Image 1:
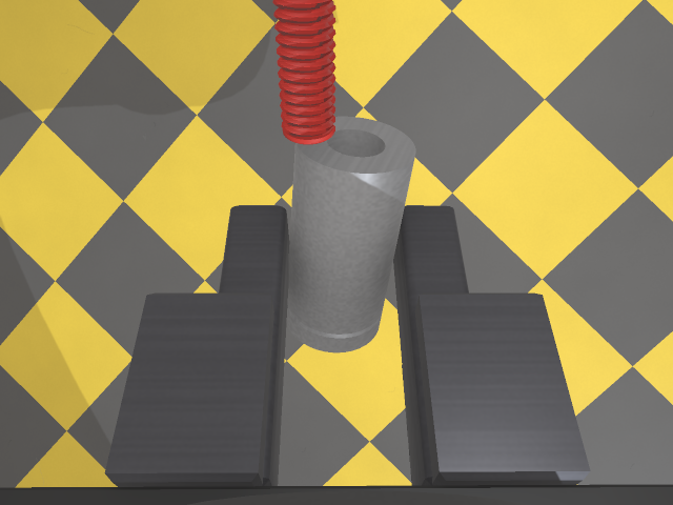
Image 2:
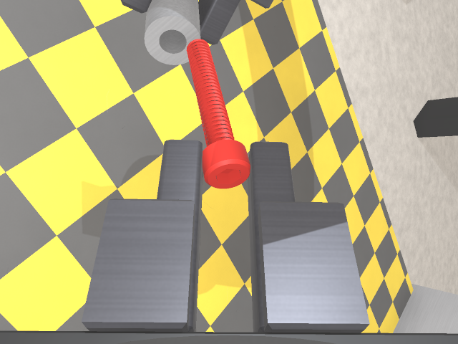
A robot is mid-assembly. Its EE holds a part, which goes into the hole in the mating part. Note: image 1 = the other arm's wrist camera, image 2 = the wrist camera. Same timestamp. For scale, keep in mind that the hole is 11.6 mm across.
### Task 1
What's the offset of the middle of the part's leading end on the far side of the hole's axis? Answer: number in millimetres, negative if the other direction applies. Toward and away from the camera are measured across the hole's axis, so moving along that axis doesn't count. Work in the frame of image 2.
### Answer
+0.5
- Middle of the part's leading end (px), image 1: [308, 132]
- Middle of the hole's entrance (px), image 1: [356, 142]
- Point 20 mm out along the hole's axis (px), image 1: [370, 38]
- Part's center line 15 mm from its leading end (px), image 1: [306, 51]
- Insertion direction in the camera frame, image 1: [-0.10, 0.78, 0.62]
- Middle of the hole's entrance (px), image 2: [172, 42]
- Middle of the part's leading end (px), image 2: [198, 48]
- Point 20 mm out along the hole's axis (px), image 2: [172, 72]
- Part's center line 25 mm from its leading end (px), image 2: [207, 87]
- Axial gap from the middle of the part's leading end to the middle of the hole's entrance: 3.6 mm
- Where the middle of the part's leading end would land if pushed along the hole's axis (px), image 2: [197, 43]
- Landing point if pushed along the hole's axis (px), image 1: [307, 149]
